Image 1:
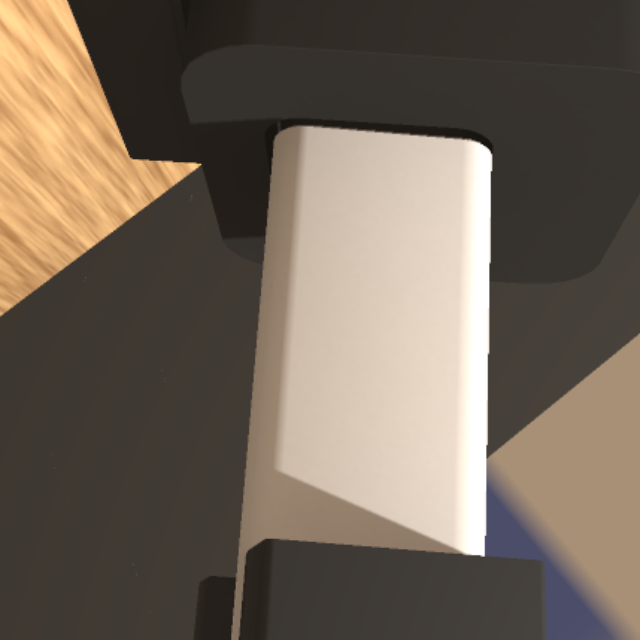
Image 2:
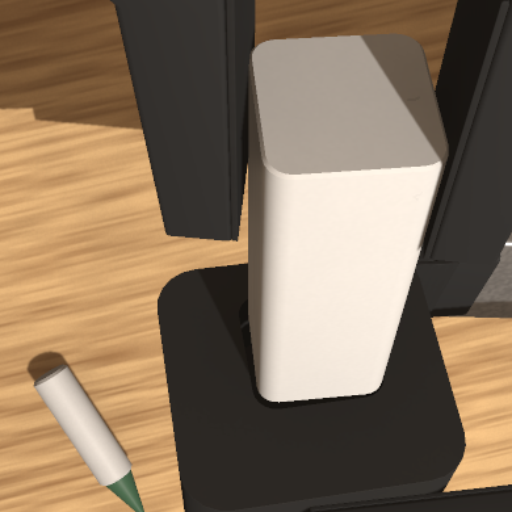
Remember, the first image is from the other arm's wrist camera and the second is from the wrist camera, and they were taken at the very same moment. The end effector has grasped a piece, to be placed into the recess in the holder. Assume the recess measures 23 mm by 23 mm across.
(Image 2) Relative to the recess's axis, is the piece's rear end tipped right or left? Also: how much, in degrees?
left, 1°
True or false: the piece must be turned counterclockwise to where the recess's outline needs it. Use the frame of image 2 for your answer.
True
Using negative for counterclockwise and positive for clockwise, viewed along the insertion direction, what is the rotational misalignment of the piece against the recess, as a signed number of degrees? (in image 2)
+3°
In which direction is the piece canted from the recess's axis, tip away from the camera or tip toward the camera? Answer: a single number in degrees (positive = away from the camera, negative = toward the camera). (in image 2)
1
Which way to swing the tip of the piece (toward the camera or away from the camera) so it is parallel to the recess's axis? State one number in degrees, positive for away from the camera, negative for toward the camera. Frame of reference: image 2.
-1
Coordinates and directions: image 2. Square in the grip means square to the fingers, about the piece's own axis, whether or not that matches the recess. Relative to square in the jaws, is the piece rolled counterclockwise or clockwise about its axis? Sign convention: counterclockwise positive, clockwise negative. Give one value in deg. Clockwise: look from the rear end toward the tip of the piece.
11
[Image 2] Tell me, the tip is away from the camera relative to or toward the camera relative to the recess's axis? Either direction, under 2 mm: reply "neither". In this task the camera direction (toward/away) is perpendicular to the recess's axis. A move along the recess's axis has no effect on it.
neither
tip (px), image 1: [377, 181]
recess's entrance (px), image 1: [377, 180]
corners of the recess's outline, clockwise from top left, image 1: [261, 115], [498, 130], [472, 233], [277, 221]
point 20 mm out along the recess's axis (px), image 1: [366, 356]
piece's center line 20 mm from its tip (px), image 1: [368, 359]
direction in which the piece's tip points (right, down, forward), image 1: [0.04, -0.96, 0.29]
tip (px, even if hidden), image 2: [314, 343]
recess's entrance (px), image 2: [310, 345]
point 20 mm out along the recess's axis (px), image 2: [320, 280]
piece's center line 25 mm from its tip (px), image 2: [325, 262]
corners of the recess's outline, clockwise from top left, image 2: [235, 297], [360, 283], [388, 394], [256, 412]
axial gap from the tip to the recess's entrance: 0 mm
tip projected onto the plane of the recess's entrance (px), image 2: [313, 344]
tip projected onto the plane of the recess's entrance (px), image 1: [377, 177]
